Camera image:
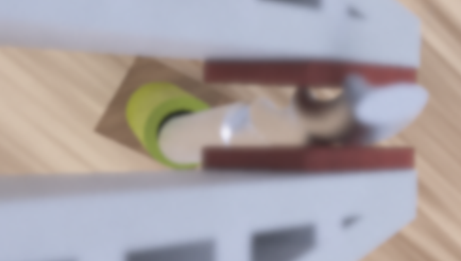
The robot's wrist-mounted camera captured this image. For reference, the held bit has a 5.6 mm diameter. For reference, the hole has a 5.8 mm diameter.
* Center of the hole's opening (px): (182, 133)
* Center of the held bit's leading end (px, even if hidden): (182, 140)
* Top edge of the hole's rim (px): (181, 109)
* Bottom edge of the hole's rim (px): (183, 156)
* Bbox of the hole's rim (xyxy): [156, 109, 207, 156]
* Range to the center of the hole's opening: 16.9 cm

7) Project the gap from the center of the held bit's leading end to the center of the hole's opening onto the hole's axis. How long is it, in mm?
Hard to tell when looking along the axis: about 0 to 7 mm. A look from the side would help.
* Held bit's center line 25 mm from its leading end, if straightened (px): (206, 162)
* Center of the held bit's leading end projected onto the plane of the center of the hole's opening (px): (181, 138)
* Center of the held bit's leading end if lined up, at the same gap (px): (184, 134)

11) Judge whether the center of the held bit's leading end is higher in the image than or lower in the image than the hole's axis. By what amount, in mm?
0.7 mm lower

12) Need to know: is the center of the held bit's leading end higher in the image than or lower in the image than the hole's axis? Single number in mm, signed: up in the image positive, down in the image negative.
-0.7

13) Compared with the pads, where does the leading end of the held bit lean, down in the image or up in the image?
Down

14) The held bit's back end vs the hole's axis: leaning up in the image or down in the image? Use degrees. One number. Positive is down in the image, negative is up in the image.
-7

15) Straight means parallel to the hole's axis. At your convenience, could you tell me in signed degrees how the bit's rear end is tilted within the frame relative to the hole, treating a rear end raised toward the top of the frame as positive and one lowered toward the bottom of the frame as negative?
+7°

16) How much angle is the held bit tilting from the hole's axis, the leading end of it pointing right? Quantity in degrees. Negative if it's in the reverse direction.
-6
